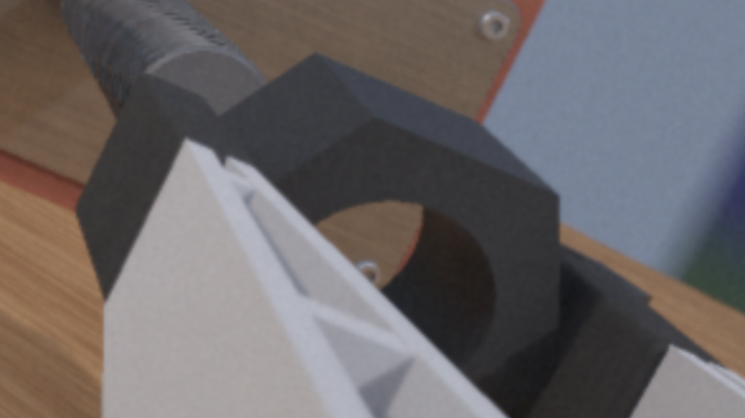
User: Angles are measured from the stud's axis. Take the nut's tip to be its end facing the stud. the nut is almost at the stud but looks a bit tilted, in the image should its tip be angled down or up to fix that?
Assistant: its tip should be angled down.
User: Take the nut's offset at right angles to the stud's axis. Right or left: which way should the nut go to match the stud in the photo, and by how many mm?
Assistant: Left, 4.0 mm
